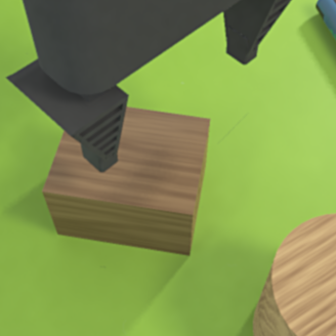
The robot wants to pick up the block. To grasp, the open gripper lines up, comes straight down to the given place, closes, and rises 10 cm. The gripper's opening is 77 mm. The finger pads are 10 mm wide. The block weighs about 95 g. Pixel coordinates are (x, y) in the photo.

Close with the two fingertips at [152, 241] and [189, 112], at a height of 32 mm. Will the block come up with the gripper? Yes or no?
Yes
